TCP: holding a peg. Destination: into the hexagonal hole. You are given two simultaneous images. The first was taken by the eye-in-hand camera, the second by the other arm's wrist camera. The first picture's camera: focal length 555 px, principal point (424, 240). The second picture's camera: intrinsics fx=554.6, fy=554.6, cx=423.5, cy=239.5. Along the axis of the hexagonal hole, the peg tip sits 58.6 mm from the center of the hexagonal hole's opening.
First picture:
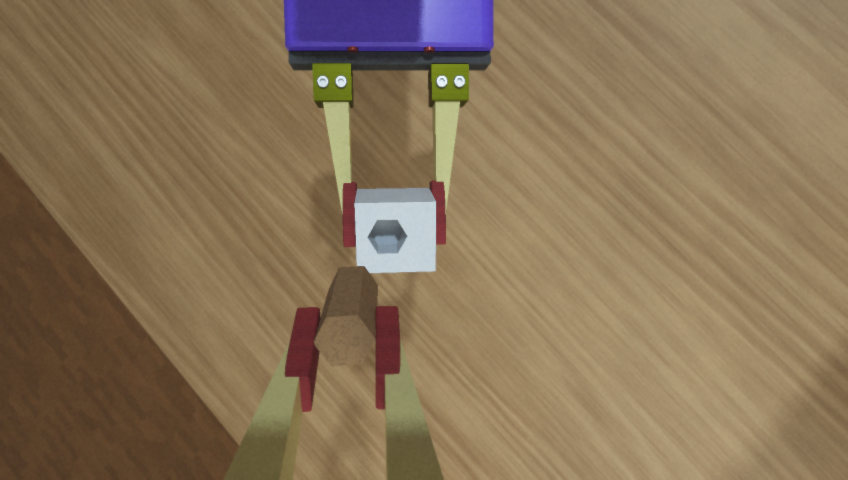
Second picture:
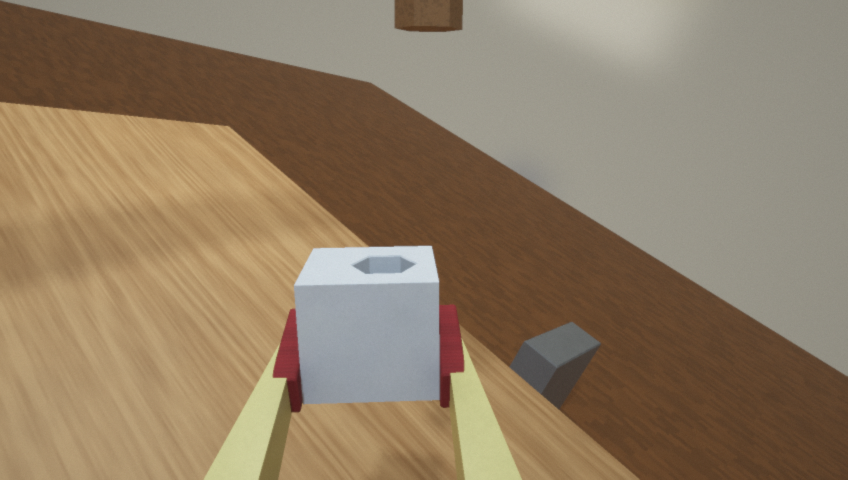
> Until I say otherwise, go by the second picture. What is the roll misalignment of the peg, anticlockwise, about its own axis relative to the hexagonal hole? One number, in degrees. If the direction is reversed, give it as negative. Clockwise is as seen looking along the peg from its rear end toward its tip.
3

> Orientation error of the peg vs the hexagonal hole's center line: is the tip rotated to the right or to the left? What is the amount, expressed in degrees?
left, 1 degree

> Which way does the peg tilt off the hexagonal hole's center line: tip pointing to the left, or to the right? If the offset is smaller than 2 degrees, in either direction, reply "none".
none

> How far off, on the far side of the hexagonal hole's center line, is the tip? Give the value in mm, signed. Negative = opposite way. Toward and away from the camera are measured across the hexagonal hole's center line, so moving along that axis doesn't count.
0.5
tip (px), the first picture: (353, 286)
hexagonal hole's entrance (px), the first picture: (387, 236)
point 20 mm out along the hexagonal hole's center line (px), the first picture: (388, 250)
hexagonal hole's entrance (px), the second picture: (384, 263)
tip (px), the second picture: (428, 29)
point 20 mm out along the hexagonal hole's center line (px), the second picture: (381, 189)
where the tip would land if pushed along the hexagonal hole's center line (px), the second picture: (430, 262)
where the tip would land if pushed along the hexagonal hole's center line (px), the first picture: (359, 238)
